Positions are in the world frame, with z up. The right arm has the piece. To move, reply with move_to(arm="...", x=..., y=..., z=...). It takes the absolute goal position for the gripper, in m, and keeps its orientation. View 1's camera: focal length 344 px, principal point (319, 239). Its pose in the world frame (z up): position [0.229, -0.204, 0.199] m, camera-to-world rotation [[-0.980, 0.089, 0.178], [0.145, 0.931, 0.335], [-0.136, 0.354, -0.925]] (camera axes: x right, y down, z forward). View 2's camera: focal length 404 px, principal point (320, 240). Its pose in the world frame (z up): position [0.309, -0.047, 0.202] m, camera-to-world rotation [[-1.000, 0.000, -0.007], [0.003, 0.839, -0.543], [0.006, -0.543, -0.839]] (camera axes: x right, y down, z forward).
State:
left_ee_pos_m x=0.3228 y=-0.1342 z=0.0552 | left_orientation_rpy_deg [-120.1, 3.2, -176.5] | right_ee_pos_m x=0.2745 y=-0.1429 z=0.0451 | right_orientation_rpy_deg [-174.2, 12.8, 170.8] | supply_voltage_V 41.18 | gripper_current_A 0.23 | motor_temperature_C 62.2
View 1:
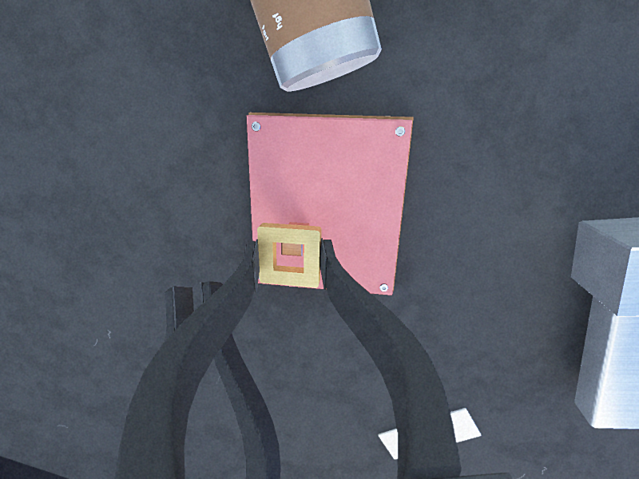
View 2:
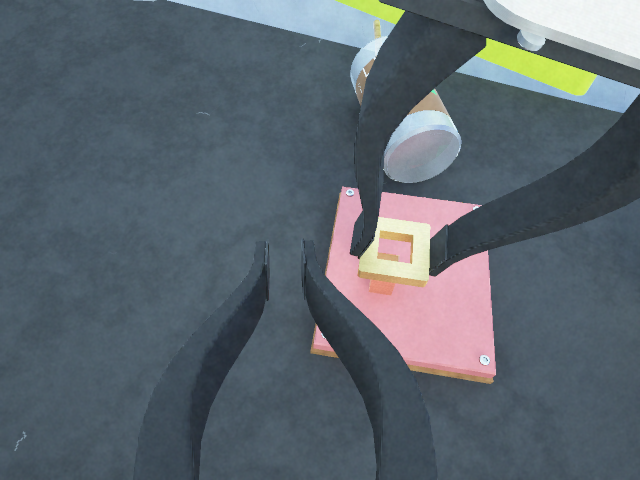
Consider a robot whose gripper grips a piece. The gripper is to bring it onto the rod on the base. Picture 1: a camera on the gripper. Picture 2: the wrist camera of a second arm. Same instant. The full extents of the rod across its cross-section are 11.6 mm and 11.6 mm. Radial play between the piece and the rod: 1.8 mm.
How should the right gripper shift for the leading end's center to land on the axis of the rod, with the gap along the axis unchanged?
move_to(arm="right", x=0.2762, y=-0.1431, z=0.0451)
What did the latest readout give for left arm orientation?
[-120.1, 3.2, -176.5]
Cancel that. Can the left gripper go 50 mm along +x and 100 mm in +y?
move_to(arm="left", x=0.3728, y=-0.0342, z=0.0552)
